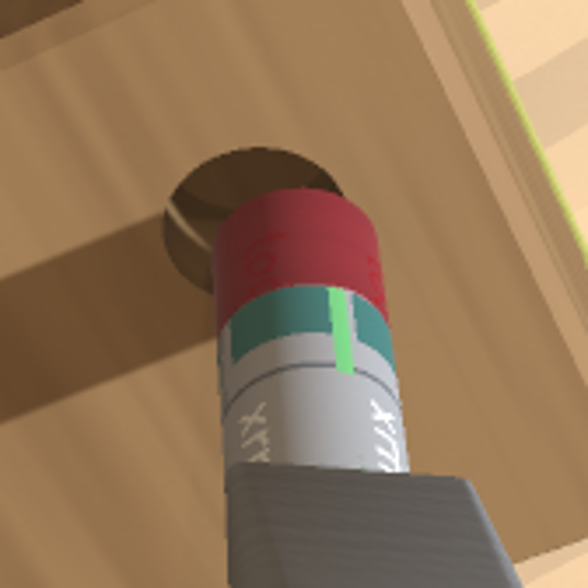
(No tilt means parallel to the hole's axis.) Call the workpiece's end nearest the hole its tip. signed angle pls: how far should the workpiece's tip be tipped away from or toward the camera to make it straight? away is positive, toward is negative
+7°
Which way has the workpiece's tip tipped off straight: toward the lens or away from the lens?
Toward the lens, by 7°.
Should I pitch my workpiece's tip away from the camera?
Yes.
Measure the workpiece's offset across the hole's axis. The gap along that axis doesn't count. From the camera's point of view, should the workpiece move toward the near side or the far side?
Toward the near side.
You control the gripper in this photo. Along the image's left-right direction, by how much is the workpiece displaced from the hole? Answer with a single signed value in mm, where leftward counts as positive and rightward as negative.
-3.1 mm
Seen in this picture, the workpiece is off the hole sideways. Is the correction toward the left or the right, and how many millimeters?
Toward the left, 3.1 mm
